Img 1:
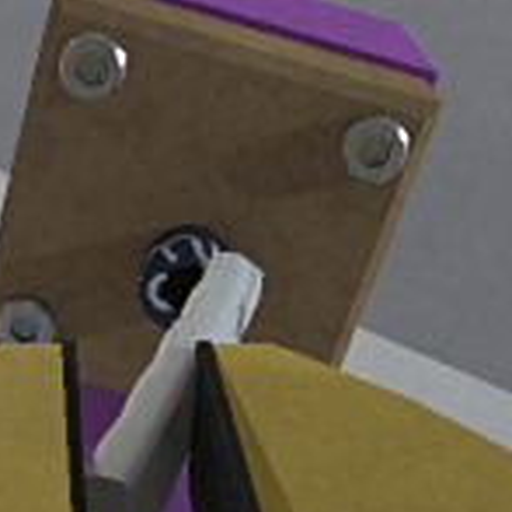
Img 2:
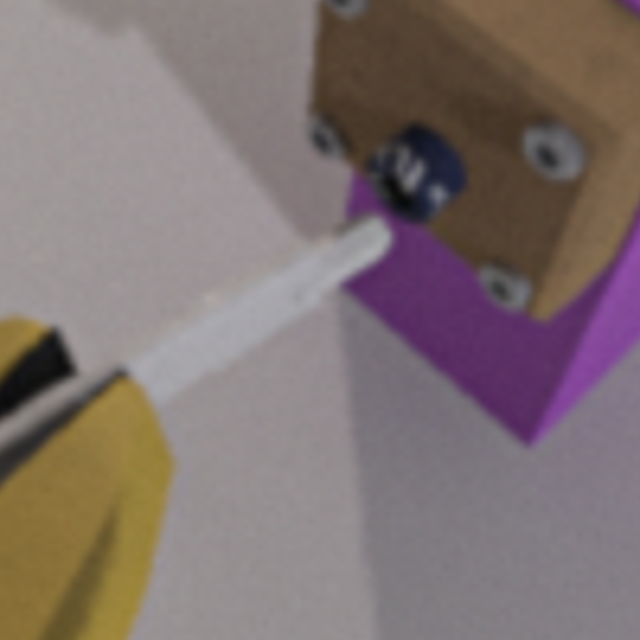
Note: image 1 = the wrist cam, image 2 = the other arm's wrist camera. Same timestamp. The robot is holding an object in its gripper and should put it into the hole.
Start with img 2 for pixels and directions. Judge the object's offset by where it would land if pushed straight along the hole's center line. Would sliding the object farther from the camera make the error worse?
No
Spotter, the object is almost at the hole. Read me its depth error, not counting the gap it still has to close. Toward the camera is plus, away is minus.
+6 mm
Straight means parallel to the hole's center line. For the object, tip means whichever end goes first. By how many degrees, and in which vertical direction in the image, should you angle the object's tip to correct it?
9° up
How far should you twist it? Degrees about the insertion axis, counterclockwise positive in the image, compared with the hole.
-10
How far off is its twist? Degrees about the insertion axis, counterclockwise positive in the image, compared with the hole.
+10
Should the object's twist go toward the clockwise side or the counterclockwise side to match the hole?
clockwise
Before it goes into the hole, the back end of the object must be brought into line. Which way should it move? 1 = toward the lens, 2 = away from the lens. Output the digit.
1
